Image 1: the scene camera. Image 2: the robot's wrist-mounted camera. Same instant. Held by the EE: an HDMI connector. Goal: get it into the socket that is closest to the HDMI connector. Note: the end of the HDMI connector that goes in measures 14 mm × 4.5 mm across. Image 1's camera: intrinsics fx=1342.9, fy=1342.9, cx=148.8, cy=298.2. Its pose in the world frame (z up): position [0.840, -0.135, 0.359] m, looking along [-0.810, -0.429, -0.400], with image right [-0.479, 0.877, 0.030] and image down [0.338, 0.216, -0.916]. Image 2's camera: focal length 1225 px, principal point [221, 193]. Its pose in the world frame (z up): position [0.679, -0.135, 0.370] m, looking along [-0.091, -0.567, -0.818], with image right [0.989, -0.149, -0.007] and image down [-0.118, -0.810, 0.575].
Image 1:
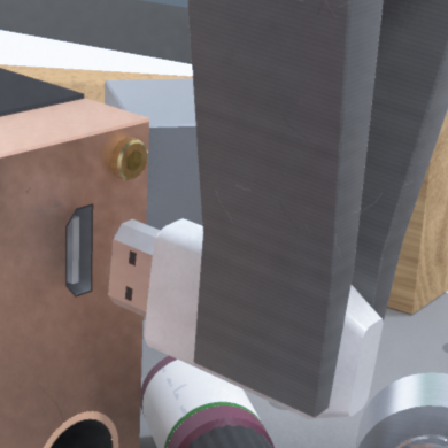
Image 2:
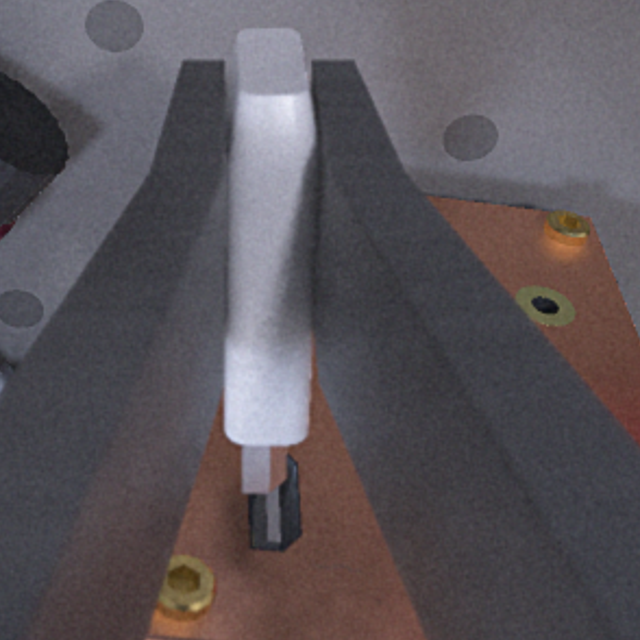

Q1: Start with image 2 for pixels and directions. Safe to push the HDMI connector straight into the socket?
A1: Not yet. Tilt the HDMI connector's back end 10 degrees right and 3 degrees closer to the camera, pivoting on its tip. Move the HDMI connector 2 mm right. Then guide it straight in.
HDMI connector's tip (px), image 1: [118, 262]
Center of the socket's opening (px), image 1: [79, 252]
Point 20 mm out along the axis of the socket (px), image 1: [167, 289]
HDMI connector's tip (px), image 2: [262, 448]
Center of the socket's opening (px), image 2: [274, 495]
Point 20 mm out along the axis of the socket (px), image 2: [309, 361]
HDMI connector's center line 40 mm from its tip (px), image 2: [270, 109]
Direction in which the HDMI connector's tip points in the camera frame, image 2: [0.00, 0.87, 0.50]
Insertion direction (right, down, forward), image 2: [-0.15, 0.81, 0.57]
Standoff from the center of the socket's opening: 7 mm
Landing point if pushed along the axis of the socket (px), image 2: [252, 490]
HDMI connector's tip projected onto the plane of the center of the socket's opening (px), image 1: [90, 250]
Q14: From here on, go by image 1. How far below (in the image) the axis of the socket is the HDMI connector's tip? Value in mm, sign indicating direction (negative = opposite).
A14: -1
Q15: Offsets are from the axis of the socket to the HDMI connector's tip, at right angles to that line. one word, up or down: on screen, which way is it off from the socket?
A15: up
